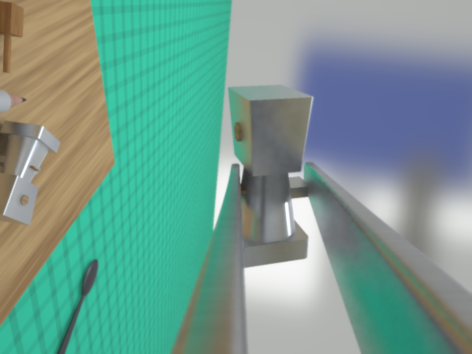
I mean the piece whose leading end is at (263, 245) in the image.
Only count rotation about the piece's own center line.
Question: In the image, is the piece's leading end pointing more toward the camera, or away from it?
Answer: away

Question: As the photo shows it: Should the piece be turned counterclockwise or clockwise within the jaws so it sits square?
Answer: clockwise
